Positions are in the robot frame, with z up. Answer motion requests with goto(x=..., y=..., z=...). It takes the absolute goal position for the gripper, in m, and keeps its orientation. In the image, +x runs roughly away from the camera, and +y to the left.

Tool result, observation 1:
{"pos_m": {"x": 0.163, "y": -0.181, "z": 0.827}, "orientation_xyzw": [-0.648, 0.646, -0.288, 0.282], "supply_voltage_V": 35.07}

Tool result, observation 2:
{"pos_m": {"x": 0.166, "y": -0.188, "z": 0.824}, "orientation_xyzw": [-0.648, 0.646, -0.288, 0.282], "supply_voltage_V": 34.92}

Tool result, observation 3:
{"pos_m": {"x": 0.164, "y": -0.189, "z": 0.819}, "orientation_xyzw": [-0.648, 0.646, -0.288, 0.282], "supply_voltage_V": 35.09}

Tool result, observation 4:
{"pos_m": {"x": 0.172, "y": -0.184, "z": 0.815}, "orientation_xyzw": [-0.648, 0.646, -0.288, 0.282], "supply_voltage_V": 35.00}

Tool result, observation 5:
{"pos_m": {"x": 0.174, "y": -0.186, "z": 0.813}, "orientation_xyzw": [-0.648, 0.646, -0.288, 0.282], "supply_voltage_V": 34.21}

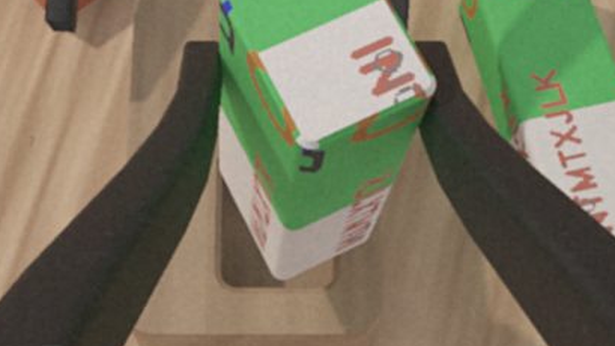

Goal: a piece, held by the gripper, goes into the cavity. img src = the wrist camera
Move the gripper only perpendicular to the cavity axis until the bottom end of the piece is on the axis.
goto(x=0.176, y=-0.183, z=0.813)

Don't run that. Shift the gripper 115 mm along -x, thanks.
goto(x=0.059, y=-0.186, z=0.813)

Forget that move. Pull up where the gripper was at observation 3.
{"x": 0.164, "y": -0.189, "z": 0.819}
